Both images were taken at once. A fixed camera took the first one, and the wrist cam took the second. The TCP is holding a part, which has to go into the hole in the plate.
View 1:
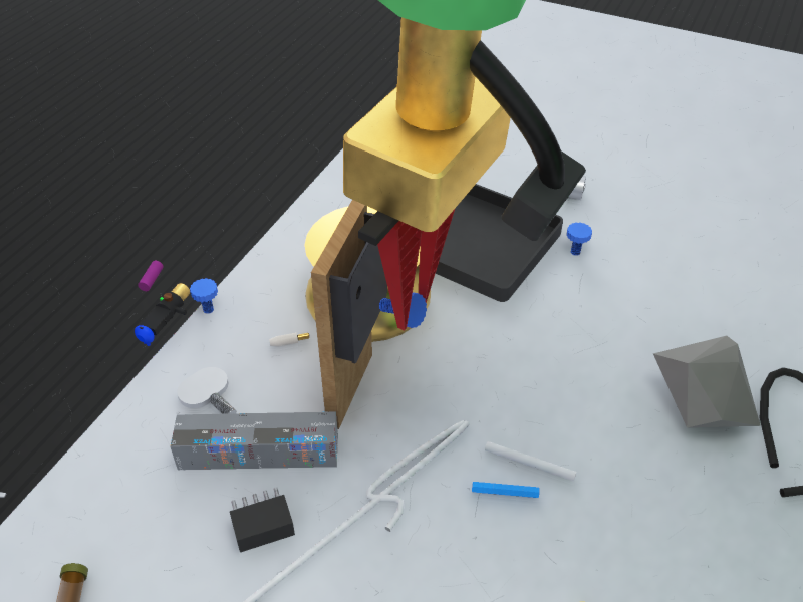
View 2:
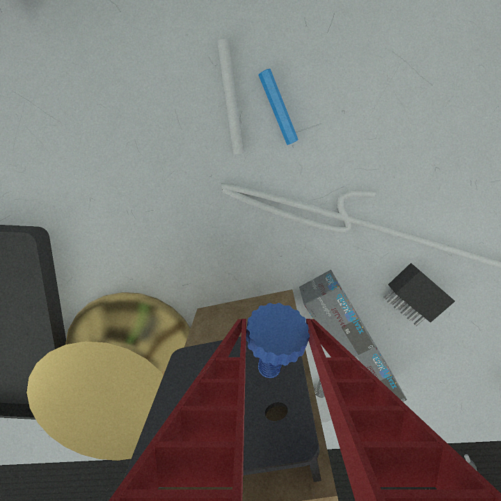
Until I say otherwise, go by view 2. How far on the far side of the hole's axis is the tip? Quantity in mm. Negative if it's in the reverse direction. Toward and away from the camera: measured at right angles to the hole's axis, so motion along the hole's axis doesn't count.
5.4

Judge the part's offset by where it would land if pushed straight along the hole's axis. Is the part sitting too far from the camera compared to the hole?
Yes

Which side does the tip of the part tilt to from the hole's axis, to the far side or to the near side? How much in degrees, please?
25° to the far side

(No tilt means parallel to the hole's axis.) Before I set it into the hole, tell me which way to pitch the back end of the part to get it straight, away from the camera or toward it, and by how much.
Away from the camera by 25°

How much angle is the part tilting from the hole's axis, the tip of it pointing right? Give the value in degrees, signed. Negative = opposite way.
-14

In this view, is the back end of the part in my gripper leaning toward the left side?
No
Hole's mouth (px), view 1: (358, 292)
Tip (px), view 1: (383, 304)
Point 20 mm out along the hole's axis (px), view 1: (385, 298)
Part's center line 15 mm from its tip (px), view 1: (399, 307)
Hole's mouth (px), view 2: (276, 411)
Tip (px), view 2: (269, 367)
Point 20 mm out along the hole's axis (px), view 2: (266, 374)
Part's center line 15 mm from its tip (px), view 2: (273, 348)
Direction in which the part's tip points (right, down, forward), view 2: [-0.09, 0.75, 0.65]
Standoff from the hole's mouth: 18.6 mm
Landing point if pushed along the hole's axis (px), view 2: (277, 401)
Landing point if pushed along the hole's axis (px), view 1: (358, 299)
